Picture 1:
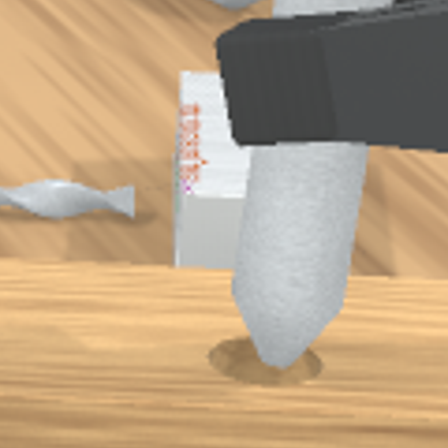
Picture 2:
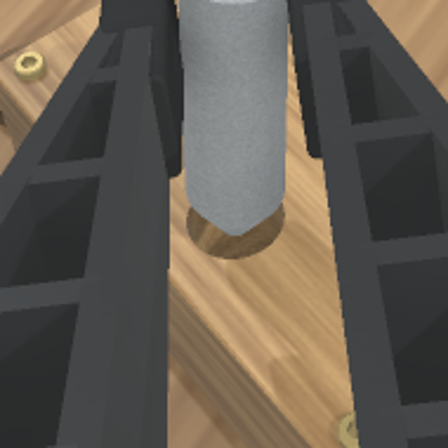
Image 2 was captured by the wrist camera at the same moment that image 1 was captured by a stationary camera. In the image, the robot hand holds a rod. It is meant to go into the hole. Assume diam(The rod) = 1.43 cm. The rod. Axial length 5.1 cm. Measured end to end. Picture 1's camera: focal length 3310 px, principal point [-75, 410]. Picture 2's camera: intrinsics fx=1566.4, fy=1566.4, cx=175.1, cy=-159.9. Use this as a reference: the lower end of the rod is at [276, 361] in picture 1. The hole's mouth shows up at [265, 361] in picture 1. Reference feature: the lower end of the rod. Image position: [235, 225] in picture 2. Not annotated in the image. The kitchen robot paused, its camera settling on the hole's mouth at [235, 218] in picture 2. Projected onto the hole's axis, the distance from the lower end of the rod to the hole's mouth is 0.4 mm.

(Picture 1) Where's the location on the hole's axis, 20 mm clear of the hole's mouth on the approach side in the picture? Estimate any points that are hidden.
[280, 216]
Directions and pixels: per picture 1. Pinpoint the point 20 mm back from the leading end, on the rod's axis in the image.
[300, 211]
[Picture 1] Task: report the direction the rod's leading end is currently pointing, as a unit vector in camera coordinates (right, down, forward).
[-0.11, 0.93, 0.34]
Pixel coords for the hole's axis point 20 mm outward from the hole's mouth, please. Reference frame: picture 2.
[216, 127]
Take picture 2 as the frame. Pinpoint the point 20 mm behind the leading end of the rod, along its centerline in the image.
[234, 132]
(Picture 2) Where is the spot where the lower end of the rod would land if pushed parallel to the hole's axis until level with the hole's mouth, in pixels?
[235, 226]
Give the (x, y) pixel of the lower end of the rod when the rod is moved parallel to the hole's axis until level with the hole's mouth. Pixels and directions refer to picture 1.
[276, 364]
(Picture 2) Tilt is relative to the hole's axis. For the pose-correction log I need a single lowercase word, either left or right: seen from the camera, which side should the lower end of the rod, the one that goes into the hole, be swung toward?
right
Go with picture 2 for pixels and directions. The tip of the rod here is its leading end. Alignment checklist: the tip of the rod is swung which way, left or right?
left
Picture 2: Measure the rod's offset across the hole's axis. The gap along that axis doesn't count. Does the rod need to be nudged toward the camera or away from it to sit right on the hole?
Away from it
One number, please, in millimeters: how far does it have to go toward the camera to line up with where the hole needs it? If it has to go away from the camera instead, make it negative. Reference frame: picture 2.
-1.6 mm
